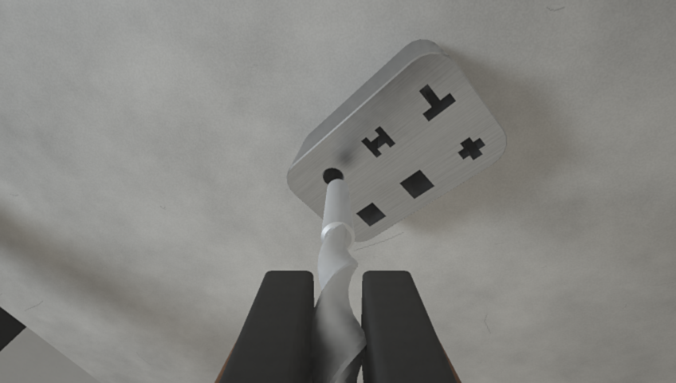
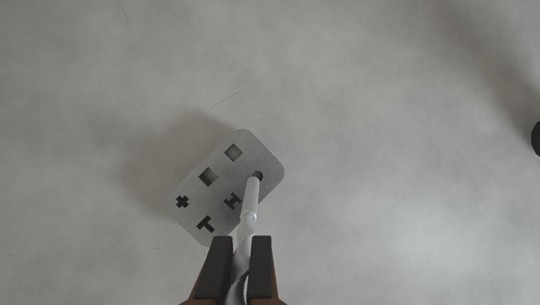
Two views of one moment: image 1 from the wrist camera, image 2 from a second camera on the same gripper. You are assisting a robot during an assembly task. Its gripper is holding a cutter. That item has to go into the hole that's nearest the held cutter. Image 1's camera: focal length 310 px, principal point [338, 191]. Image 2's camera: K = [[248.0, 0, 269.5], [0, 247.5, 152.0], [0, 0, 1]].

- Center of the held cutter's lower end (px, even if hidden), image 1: [337, 189]
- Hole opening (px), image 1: [332, 177]
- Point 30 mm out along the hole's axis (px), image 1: [320, 222]
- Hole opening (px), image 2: [257, 176]
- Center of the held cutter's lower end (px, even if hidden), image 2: [253, 181]
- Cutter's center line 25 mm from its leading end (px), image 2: [250, 199]
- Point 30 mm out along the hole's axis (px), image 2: [261, 181]
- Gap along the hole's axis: 12 mm
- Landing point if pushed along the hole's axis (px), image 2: [252, 179]
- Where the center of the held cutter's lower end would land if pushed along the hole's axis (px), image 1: [341, 174]

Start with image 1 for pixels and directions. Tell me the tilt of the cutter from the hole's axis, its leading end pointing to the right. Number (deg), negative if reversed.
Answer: -3

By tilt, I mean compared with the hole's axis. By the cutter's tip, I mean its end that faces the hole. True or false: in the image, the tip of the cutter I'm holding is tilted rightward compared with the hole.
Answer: False

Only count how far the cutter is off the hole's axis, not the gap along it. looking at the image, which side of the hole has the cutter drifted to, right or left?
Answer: right

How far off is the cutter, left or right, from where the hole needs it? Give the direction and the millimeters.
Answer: 3 mm right

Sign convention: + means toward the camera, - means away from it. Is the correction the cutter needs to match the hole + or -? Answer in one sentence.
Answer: The correction is -.

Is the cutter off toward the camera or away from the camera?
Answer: toward the camera

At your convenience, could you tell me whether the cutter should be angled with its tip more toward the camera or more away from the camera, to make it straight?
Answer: Toward

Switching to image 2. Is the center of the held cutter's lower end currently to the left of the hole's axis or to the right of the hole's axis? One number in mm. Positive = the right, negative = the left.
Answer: -4
